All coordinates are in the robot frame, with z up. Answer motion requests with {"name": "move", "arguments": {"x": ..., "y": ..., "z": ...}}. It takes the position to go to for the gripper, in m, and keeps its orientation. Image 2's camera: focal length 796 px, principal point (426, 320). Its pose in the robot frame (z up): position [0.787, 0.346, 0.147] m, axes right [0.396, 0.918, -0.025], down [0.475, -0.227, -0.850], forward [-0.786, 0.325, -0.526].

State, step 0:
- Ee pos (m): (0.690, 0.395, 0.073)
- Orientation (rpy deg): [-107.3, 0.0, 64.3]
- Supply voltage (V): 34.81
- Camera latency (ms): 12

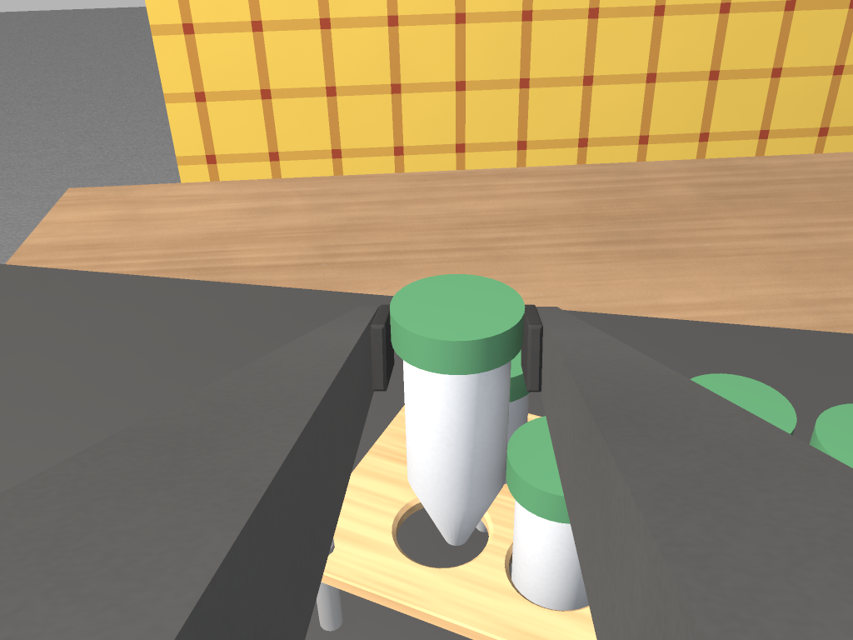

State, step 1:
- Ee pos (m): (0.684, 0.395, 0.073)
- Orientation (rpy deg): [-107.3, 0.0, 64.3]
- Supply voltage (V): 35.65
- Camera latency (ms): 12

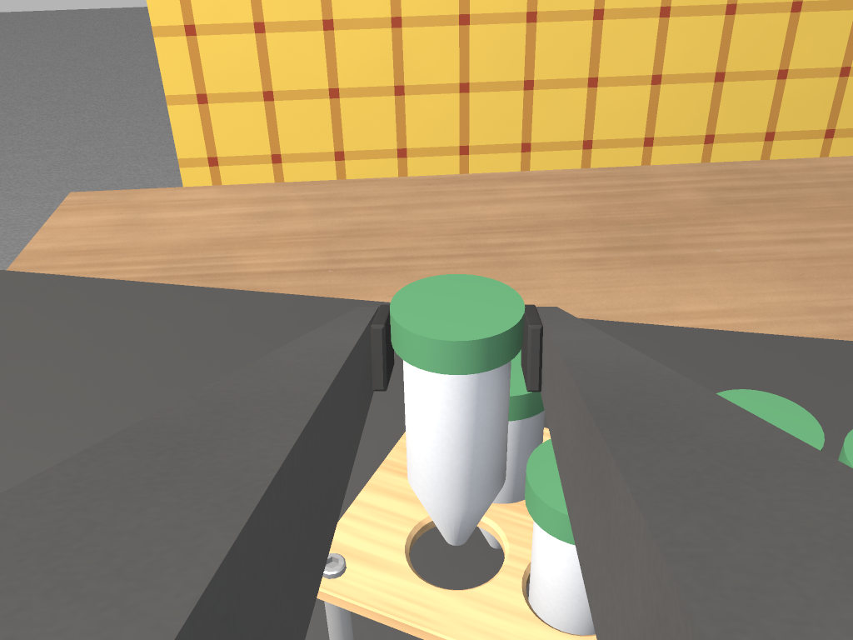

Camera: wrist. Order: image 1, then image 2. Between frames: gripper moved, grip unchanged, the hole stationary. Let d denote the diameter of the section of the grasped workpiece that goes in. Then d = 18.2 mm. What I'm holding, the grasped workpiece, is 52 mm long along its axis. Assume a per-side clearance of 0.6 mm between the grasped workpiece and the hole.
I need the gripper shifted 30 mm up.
{"name": "move", "arguments": {"x": 0.684, "y": 0.395, "z": 0.103}}
